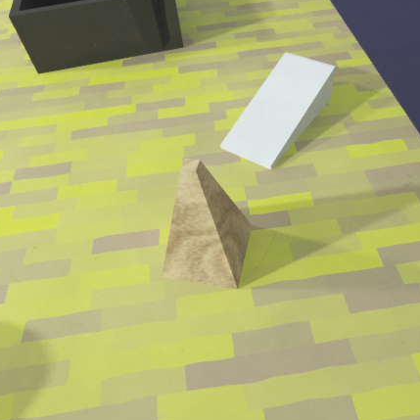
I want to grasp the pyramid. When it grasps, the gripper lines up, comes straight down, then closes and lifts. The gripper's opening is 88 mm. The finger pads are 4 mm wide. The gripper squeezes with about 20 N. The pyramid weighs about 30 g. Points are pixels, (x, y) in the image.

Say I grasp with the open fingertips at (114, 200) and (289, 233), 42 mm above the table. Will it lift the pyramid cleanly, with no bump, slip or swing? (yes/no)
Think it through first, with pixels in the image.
Way in: clear.
The fingers overlap it by 19 mm from their tips.
Width at the pads: 20 mm
Once gripped, the pads press on it about 15° from head-on.
Weight: about 30 g
Center of mass: (204, 229), 7 mm horizontally from the middle of where it's gripped
The pads can hold that.
Answer: yes
